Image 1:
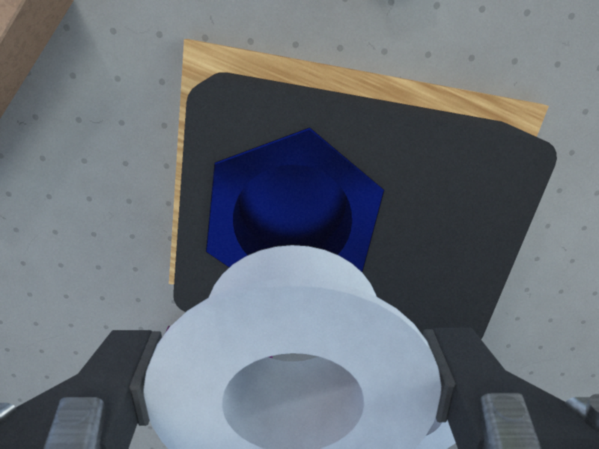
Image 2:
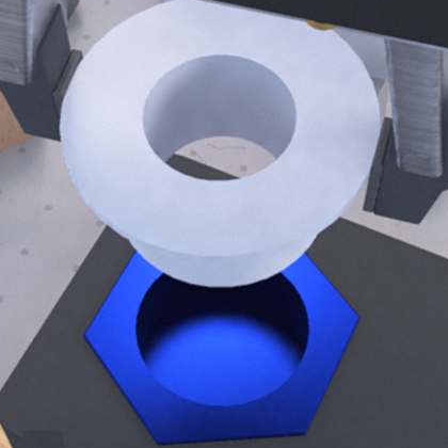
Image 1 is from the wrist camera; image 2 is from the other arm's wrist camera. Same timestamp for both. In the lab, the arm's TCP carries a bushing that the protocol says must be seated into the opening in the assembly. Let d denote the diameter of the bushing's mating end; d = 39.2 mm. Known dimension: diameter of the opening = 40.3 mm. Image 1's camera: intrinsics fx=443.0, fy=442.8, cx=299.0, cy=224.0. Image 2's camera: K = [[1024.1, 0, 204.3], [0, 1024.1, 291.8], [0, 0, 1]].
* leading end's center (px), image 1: [292, 319]

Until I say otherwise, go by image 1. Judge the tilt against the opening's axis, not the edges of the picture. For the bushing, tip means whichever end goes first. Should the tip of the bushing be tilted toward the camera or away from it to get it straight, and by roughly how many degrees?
Away from the camera, 3°
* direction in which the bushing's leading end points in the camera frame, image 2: [0.03, 0.45, 0.89]
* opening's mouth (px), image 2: [222, 325]
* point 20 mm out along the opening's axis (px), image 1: [292, 249]
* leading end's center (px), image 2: [221, 193]
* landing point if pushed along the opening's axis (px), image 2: [221, 327]
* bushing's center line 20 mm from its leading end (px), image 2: [219, 129]
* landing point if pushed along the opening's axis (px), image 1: [292, 223]
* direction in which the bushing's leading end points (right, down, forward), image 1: [-0.02, -0.46, 0.89]
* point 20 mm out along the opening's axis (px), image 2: [222, 281]
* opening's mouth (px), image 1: [292, 222]
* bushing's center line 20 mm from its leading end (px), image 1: [293, 389]
